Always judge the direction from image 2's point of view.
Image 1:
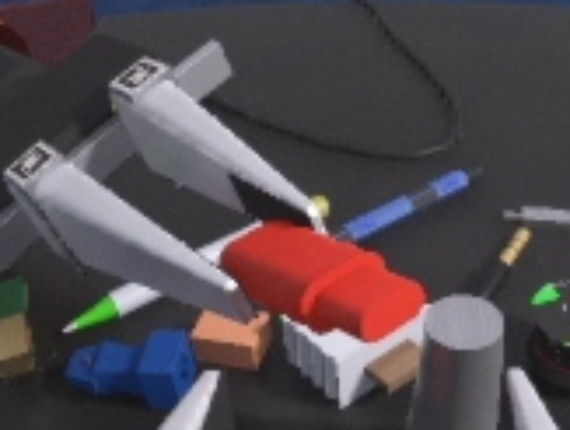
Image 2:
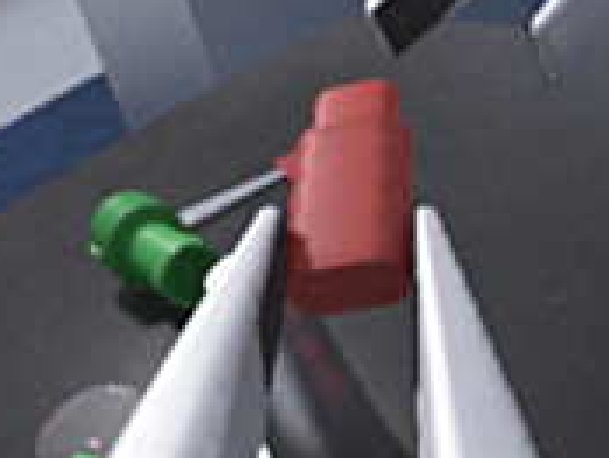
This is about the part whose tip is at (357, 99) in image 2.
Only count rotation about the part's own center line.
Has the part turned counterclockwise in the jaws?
Yes

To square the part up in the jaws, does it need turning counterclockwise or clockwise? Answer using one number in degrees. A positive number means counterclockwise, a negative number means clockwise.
-15

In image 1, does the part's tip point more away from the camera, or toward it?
Toward
